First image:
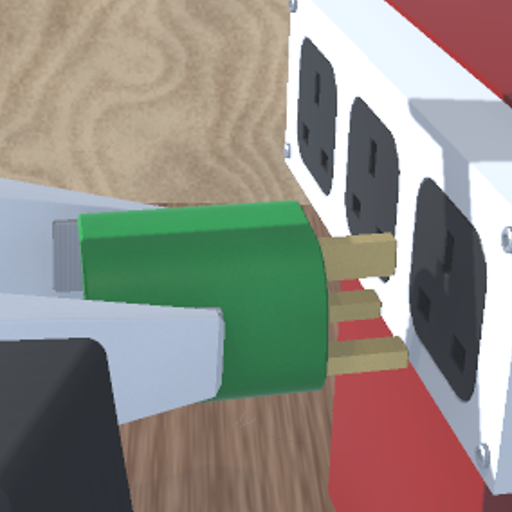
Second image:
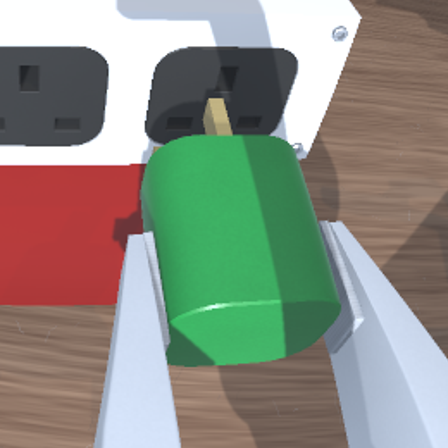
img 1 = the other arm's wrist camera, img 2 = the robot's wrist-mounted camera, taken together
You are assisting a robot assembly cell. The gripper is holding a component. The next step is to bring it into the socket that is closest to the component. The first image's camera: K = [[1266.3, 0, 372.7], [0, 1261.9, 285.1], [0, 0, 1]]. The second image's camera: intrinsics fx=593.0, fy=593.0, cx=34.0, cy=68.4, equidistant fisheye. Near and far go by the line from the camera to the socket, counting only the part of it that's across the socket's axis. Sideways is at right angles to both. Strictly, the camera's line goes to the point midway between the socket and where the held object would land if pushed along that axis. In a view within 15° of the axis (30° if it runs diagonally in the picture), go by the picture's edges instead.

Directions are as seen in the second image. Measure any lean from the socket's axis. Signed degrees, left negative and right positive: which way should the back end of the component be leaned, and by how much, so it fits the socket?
+3°
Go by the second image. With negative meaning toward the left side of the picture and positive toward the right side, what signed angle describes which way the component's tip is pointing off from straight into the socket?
+3°
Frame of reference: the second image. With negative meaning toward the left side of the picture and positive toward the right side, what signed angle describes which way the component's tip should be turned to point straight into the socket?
-3°
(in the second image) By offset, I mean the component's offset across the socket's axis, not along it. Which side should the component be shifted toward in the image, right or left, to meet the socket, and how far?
Right, 6.3 mm
